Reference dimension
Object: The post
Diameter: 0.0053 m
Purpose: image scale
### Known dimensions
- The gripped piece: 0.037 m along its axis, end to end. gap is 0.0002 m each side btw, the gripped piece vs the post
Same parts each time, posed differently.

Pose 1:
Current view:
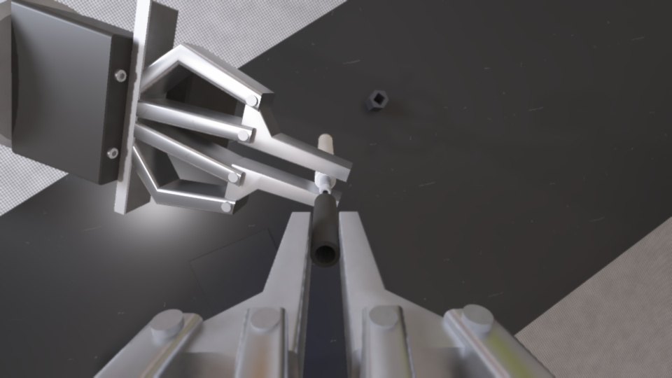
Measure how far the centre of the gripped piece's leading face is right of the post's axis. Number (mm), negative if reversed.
0.0

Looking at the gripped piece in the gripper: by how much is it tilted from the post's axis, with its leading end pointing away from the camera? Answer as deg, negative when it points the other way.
0.0

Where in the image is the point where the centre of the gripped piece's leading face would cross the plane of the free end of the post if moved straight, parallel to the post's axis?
(325, 192)

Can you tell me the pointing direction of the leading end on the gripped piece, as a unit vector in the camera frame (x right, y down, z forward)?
[-0.03, -0.34, 0.94]

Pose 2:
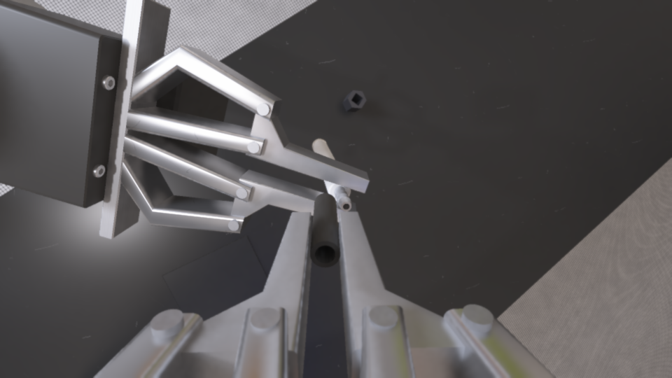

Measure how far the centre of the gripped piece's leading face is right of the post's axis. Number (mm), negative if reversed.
-7.1

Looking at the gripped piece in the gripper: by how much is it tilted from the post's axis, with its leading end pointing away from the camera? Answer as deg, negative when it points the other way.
2.5

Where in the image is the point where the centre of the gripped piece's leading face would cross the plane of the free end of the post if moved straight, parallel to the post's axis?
(325, 202)

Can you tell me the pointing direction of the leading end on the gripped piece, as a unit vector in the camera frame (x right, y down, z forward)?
[-0.03, -0.34, 0.94]

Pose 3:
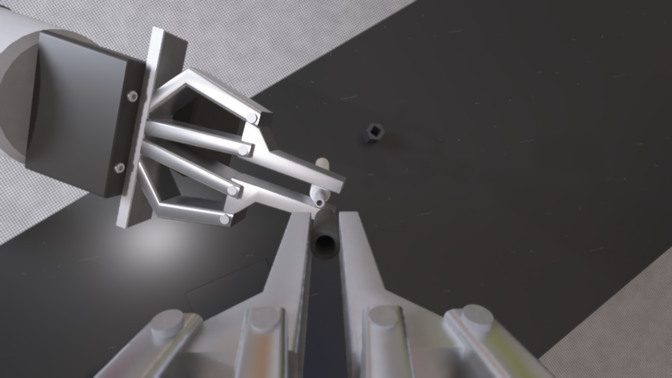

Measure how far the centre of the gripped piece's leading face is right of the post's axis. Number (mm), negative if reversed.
2.7

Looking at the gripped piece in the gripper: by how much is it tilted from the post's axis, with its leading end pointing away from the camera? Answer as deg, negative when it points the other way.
7.5

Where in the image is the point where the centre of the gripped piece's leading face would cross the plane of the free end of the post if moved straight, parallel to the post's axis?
(325, 206)

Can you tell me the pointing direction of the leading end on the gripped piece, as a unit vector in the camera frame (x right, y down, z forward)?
[-0.03, -0.10, 0.99]

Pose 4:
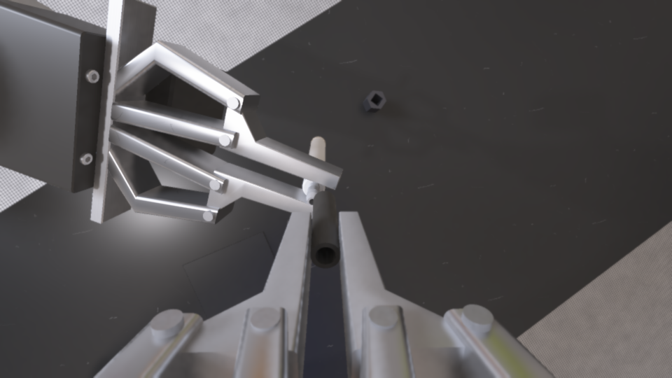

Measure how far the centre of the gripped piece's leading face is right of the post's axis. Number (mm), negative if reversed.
4.5

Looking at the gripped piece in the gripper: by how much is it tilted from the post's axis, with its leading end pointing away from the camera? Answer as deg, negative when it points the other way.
-2.2

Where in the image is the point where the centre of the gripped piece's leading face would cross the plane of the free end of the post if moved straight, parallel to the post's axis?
(324, 199)

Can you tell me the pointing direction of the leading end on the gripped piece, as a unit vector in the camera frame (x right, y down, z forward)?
[-0.04, -0.38, 0.92]

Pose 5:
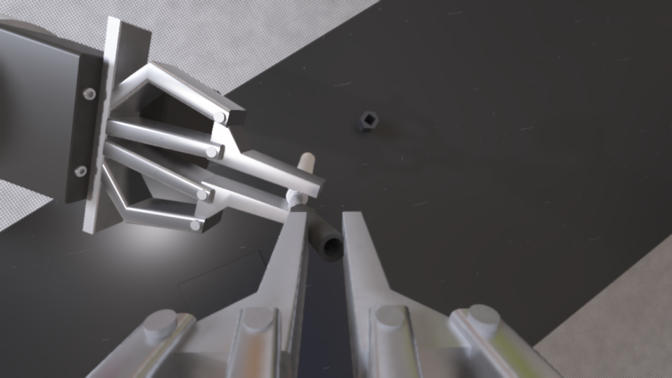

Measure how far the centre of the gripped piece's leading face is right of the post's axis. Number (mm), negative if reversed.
2.8

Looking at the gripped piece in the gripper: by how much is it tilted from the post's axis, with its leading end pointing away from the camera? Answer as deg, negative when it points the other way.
9.8

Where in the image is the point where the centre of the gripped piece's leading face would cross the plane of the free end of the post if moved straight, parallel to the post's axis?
(301, 207)

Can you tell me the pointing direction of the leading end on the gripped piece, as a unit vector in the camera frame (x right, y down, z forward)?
[-0.35, -0.18, 0.92]

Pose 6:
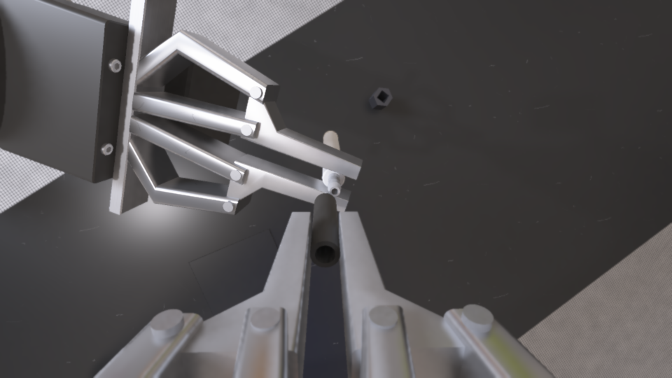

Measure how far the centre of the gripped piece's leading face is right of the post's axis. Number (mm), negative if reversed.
-3.8

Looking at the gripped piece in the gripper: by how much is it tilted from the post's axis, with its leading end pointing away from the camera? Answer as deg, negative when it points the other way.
0.0

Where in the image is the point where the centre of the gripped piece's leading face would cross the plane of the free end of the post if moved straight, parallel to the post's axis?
(325, 200)

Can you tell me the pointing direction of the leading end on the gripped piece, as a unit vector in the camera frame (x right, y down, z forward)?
[-0.03, -0.34, 0.94]

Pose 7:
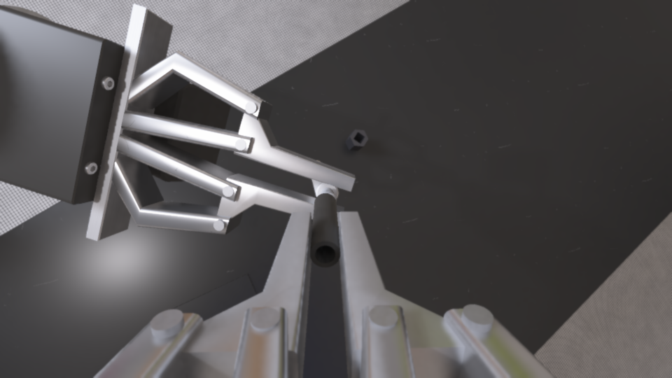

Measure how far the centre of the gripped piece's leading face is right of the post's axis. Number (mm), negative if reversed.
-2.3

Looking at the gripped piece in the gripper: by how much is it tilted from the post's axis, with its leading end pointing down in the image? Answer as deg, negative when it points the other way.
-9.0

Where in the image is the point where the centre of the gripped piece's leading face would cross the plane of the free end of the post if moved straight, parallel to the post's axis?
(325, 202)

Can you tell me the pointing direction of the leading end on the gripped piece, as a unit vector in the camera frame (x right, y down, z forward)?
[-0.03, -0.34, 0.94]
